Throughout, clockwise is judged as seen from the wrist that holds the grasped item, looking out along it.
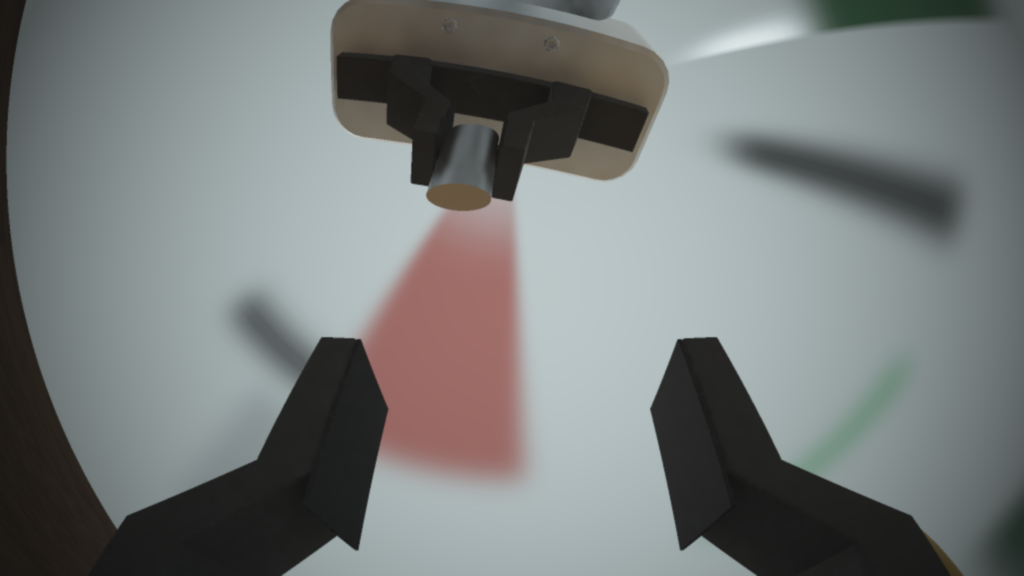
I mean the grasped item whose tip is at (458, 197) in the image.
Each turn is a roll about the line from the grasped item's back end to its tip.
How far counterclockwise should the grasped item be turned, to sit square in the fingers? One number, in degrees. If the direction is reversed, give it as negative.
7
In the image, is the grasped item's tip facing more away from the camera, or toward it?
toward
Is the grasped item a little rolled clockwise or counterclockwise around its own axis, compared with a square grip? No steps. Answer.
clockwise
